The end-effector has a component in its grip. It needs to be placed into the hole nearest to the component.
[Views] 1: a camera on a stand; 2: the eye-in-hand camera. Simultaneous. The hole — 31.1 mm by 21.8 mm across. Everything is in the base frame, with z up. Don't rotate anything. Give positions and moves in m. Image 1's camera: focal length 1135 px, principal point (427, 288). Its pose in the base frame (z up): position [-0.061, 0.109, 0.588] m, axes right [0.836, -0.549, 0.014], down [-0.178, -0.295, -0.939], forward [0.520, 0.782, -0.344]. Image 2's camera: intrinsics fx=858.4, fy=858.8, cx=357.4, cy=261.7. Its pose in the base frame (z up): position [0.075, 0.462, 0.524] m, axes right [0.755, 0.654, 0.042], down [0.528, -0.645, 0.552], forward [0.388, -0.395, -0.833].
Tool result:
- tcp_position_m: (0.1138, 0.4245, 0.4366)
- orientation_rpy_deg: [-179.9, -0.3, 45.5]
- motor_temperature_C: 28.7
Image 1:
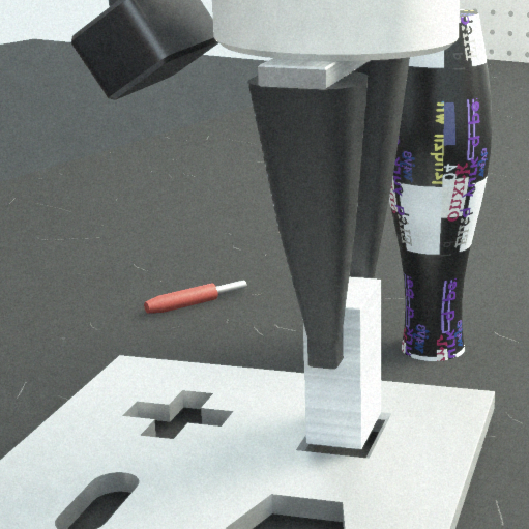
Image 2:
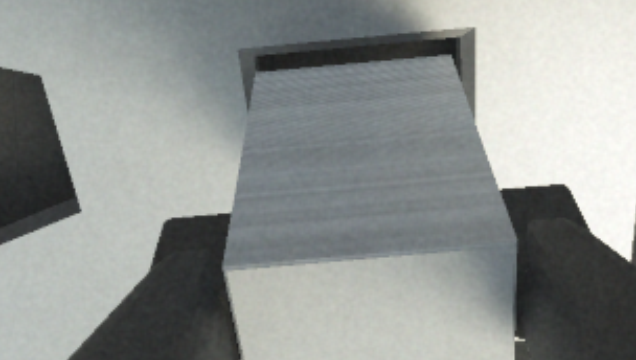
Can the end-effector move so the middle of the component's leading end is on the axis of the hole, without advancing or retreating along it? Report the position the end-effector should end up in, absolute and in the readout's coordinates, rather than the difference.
(0.1144, 0.4251, 0.4366)
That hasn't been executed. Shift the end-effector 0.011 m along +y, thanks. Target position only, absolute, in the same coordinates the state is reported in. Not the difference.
(0.1138, 0.4355, 0.4366)
